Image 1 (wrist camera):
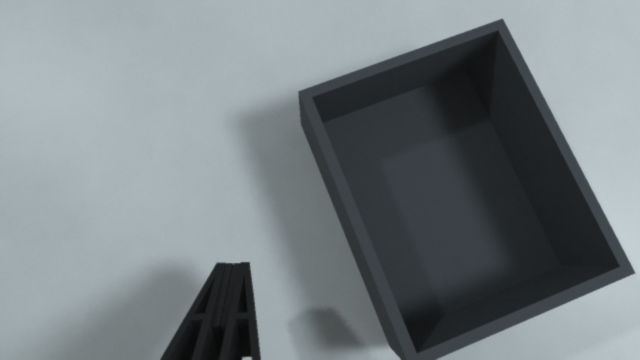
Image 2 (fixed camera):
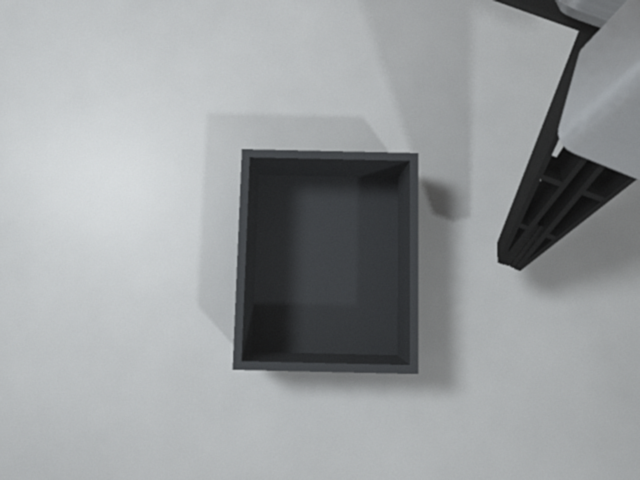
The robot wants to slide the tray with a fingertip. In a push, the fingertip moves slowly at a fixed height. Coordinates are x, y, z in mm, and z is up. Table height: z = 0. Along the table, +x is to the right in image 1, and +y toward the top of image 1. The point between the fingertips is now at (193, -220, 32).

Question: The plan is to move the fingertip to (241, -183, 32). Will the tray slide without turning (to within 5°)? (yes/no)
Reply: no
